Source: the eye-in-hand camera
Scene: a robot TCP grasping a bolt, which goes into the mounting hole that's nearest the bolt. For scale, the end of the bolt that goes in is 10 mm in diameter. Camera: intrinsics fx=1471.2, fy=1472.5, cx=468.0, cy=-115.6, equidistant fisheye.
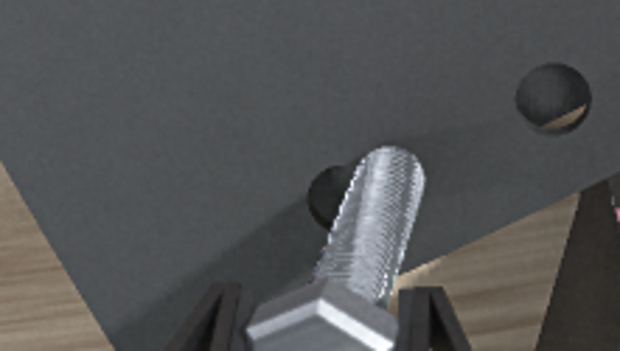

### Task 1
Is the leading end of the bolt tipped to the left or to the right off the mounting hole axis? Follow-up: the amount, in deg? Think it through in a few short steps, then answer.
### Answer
Leading end at (391, 177)
50 mm back along its center line: (333, 334)
If it were straight, that would be at (368, 326)
The difference has a component of 33.4 px to the left
At about 9.02 px/mm, that's 33.4 / 9.02 = 3.7 mm
Its back end leans asin(3.7 / 50) = 4° that way, so its leading end points to the right
Final answer: 4 degrees right
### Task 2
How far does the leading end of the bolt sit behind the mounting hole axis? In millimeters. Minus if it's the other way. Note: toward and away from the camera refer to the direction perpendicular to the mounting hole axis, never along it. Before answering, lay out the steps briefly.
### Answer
Leading end at (391, 177), mounting hole at (344, 200)
Gap along the axis ≈ 2.4 mm
Pushed straight in, it lands at (392, 171)
Its miss has a component of 36.9 px toward the viewer
Scale that way ≈ 6.44 px/mm
Offset = 36.9 / 6.44 = 5.7 mm
Final answer: -5.7
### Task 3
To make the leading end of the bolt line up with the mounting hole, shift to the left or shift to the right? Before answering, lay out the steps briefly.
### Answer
Leading end at (391, 177), mounting hole at (344, 200)
Gap along the axis ≈ 2.4 mm
Pushed straight in, it lands at (392, 171)
Its miss has a component of 41.3 px to the right
Scale that way ≈ 6.9 px/mm
Offset = 41.3 / 6.9 = 6.0 mm
Final answer: Left
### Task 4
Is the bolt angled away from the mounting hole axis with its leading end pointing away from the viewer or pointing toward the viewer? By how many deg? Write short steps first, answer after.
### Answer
If it were straight, the bolt would be seen about 20° from end-on
It's seen about 22° from end-on
Its back end leans 22 - 20 = 2° away from the viewer, so its leading end points toward the viewer
Final answer: 2 degrees toward
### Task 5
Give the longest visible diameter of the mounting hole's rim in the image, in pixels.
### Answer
75
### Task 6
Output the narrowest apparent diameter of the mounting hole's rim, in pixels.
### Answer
69
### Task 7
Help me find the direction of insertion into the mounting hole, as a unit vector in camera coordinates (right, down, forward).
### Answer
[0.00, -0.14, 0.99]
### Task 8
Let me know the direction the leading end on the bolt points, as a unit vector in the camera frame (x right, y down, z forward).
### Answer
[0.08, -0.17, 0.98]
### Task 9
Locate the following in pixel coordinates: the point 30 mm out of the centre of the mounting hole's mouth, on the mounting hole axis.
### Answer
(325, 282)
